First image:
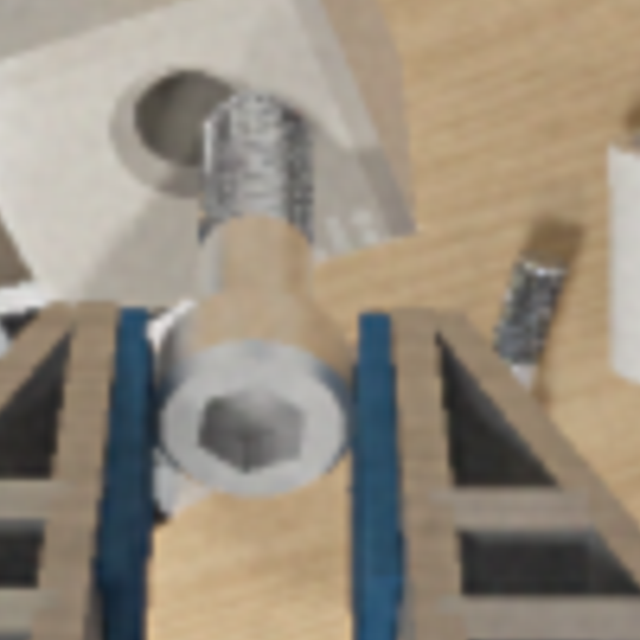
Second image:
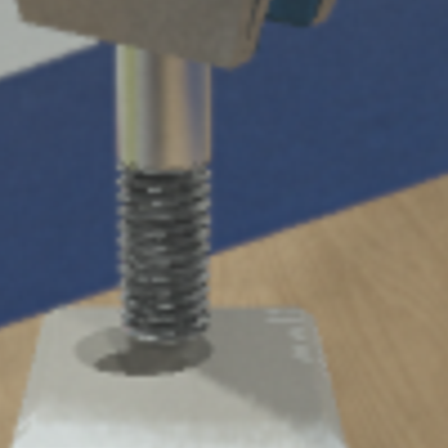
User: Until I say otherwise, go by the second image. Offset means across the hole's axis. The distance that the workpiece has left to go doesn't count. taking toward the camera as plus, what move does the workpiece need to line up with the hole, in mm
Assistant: +4.5 mm
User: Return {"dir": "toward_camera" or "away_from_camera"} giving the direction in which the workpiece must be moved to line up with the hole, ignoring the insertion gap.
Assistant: {"dir": "toward_camera"}
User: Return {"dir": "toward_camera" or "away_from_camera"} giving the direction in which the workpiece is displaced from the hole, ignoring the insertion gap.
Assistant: {"dir": "away_from_camera"}
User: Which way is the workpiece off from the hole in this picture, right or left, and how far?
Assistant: Right, 1.9 mm
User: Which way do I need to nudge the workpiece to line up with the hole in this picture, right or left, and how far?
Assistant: Left, 1.9 mm
